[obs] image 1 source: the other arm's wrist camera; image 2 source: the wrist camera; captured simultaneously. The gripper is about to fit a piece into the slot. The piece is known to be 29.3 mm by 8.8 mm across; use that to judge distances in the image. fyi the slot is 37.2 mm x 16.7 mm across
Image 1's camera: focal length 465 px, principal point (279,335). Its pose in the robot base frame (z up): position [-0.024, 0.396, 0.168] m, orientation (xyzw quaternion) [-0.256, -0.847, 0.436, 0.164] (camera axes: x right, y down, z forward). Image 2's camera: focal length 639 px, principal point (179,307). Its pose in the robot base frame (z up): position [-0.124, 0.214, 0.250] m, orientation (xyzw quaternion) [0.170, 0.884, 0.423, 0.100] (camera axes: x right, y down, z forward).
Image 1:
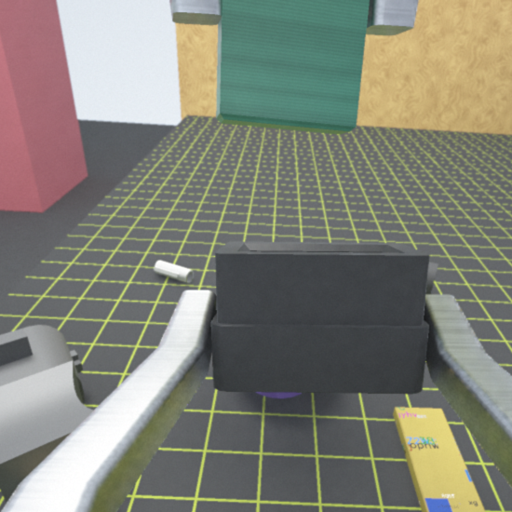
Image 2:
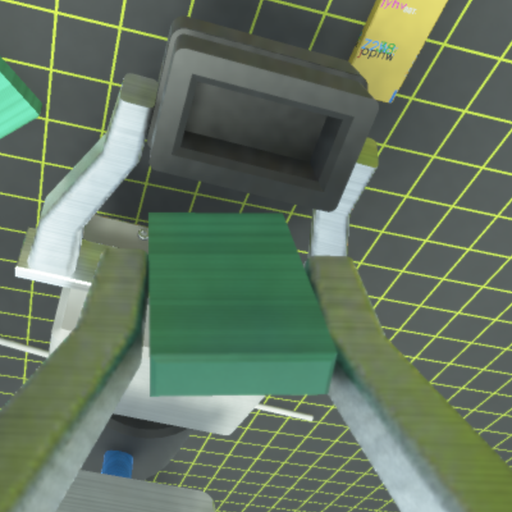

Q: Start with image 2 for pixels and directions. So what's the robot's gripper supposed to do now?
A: Swing the piece's tail end 2° left and 2° towards the camera, pivoting on its leading end. Twist it 13° clockwise, as seen from its tail end. Move the piece 14.7 mm right and 8.8 mm towards the camera. Then push it straight in.
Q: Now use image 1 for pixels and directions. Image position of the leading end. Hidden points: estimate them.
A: (285,127)
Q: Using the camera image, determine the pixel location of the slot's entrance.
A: (318,247)
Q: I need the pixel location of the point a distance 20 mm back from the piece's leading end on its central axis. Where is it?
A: (291,21)
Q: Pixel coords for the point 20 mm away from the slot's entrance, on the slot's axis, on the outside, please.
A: (320,167)
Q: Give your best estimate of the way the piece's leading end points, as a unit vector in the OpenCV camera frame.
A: [-0.06, 0.95, 0.30]
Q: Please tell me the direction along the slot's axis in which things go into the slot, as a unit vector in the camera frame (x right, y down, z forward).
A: [-0.01, 0.96, 0.29]
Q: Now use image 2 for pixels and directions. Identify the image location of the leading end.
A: (214,228)
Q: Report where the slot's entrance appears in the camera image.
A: (261,136)
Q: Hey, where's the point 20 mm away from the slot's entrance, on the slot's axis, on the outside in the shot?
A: (270,165)
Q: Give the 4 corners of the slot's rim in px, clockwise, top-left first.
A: (197,83), (344,122), (319,184), (180,149)
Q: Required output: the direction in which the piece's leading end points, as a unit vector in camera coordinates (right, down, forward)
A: [-0.04, -0.57, 0.82]
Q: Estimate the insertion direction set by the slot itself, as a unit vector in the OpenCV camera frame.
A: [0.01, -0.55, 0.83]
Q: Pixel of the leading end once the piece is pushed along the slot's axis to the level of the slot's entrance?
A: (210,181)
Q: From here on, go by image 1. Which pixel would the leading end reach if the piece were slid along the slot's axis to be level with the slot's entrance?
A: (283,253)
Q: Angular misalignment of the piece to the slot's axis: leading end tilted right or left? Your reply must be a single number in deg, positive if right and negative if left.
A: -3
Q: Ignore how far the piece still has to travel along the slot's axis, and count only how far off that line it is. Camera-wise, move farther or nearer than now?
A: Farther
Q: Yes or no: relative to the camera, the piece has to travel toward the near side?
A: No
